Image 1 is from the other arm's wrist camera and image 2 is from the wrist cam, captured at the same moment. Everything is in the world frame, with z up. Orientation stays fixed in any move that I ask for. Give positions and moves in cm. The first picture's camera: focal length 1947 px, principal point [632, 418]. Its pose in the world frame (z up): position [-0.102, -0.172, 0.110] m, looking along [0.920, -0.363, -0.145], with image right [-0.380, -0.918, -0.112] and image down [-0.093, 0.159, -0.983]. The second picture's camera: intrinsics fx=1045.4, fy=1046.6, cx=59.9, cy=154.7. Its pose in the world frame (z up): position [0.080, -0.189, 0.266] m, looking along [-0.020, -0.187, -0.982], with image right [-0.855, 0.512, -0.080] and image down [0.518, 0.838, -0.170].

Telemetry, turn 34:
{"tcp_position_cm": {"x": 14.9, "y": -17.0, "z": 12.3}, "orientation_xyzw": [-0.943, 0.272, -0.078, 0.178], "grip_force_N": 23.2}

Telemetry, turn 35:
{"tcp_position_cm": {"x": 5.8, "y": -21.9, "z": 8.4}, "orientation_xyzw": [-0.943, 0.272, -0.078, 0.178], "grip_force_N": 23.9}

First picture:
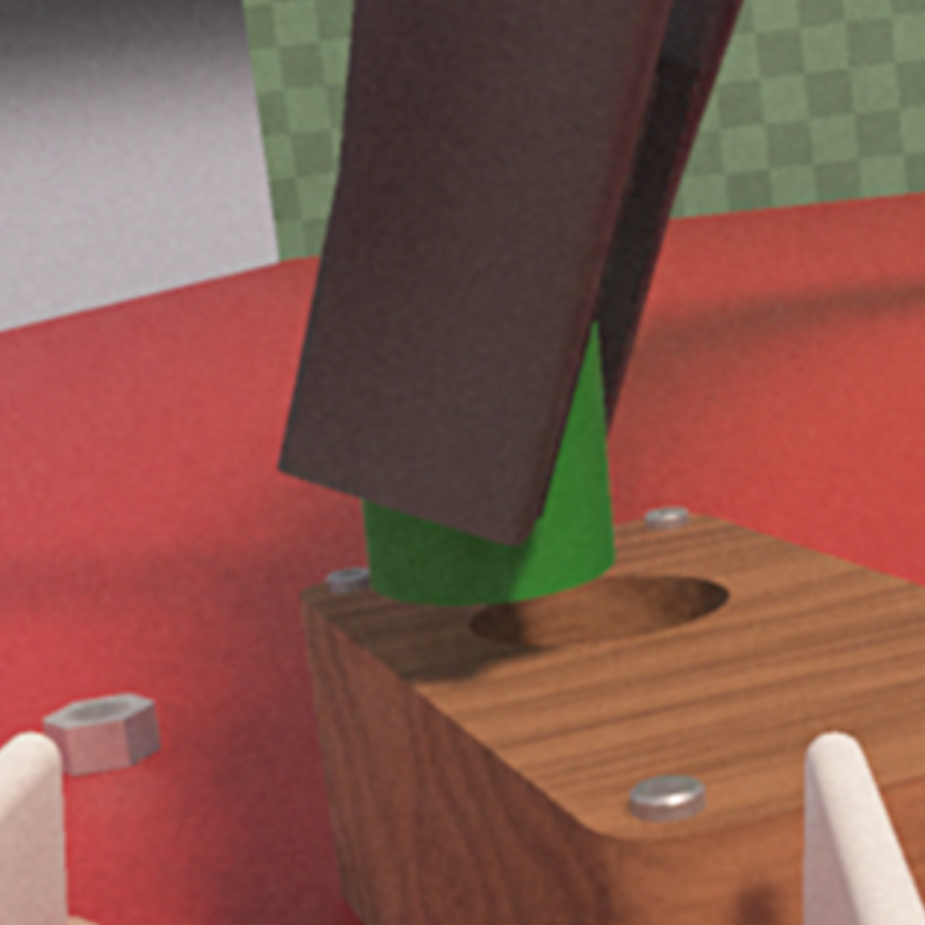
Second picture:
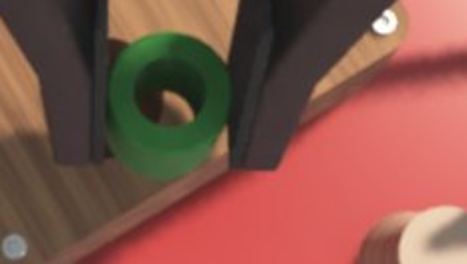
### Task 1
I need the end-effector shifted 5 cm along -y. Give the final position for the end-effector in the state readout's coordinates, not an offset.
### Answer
{"x": 5.8, "y": -26.9, "z": 8.4}

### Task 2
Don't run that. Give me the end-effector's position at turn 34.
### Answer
{"x": 14.9, "y": -17.0, "z": 12.3}

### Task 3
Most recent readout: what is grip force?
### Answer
23.9 N

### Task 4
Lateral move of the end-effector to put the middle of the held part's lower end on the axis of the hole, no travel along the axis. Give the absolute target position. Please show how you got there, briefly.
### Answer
Now at {"x": 5.8, "y": -21.9, "z": 8.4}
Move by {"x": 0.6, "y": -1.2, "z": 0.0}
x: 5.8 + 0.6 = 6.4
y: -21.9 - 1.2 = -23.1
z: 8.4 + 0.0 = 8.4
So: {"x": 6.4, "y": -23.1, "z": 8.4}
